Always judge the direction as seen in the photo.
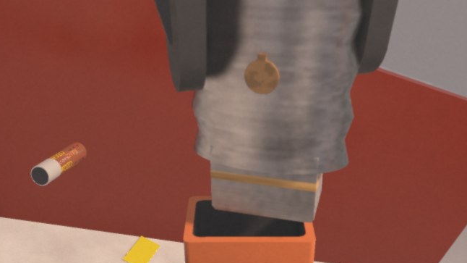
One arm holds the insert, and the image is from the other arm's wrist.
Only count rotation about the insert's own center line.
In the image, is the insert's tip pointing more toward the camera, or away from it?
Away

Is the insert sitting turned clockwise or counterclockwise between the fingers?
Clockwise

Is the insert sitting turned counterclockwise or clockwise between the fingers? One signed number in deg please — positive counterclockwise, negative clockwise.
-29
